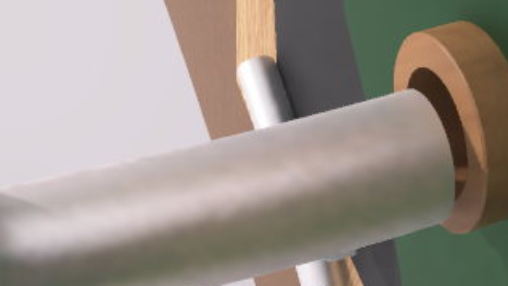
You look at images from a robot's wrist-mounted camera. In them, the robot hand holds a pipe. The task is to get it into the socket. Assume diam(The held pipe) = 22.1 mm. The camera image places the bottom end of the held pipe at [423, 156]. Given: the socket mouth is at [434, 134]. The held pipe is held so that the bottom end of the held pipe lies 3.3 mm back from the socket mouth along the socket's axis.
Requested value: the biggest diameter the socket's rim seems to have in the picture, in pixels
137 px
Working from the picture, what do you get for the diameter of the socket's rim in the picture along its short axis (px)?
53 px
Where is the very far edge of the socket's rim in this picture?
[411, 142]
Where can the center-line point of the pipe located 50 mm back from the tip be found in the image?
[122, 234]
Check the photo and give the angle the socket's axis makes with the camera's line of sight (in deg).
67°
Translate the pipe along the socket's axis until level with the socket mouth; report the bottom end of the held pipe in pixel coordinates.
[441, 151]
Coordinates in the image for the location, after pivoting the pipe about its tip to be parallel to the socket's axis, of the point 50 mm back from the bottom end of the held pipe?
[122, 234]
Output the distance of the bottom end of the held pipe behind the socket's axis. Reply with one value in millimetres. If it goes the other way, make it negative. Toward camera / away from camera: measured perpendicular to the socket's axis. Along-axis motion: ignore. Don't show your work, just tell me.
-1.0
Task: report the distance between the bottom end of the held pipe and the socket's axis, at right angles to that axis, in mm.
3.0 mm
